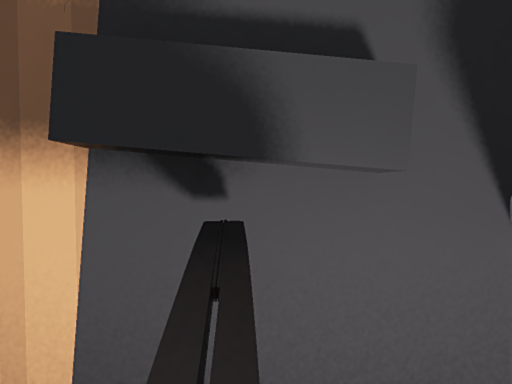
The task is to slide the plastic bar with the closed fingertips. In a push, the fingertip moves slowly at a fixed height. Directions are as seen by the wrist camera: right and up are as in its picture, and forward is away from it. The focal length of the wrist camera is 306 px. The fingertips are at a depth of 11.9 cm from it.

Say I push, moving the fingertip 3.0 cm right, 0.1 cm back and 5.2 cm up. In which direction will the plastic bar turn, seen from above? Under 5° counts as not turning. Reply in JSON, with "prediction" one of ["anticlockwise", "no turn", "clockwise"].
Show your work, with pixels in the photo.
The push goes from (224, 226) to (303, 92).
In the photo, it goes mostly up.
The center of mass is at (235, 110).
The push's line passes right of the center of mass.
Pushing up, right of the center of mass, turns it counterclockwise.
Answer: {"prediction": "anticlockwise"}
